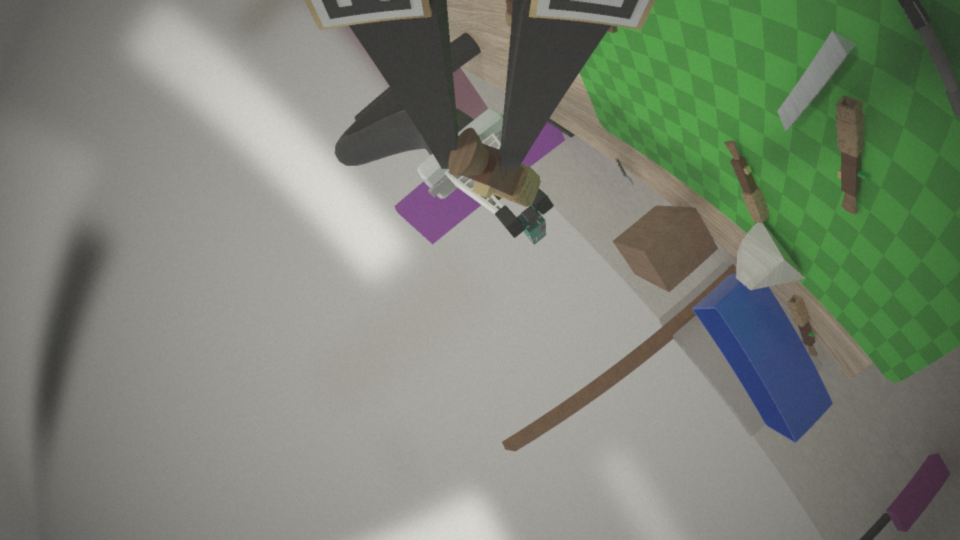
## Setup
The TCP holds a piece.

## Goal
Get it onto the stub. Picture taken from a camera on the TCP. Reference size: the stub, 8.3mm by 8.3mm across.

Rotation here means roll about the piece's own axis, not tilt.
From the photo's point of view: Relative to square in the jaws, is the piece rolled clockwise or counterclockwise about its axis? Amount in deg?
23° clockwise
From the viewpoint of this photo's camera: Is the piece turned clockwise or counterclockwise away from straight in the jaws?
clockwise
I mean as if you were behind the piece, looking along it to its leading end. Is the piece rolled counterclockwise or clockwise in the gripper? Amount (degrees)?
23° clockwise
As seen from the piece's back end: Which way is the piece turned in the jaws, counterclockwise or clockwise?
clockwise
